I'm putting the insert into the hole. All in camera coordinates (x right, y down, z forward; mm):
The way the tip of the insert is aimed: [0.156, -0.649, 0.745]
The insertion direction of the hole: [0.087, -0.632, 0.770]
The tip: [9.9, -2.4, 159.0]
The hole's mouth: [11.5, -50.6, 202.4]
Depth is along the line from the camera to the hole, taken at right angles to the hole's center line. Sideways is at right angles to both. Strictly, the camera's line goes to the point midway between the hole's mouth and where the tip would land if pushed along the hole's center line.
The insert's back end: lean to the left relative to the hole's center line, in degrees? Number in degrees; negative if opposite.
4
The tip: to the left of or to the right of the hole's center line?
Right
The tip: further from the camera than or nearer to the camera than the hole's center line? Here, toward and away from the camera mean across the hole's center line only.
Further
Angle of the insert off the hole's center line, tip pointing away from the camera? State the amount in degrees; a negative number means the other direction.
-2
